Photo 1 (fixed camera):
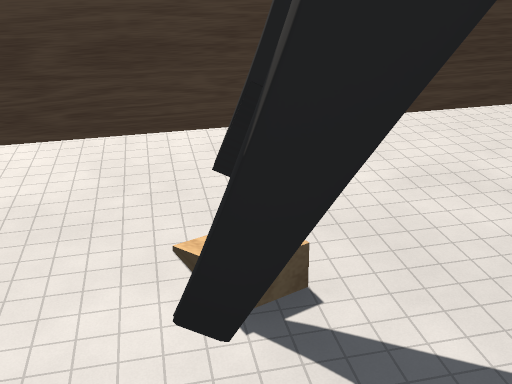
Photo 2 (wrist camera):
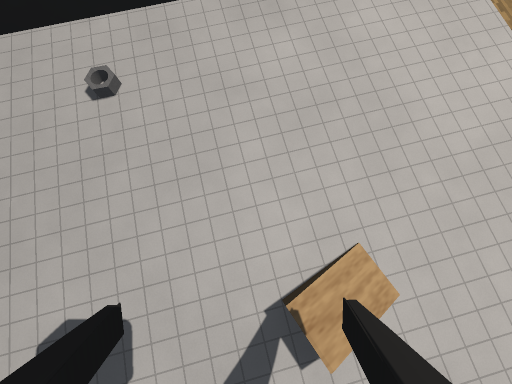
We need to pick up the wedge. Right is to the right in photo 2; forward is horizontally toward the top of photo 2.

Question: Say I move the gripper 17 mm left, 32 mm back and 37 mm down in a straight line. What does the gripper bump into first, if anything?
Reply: Nothing
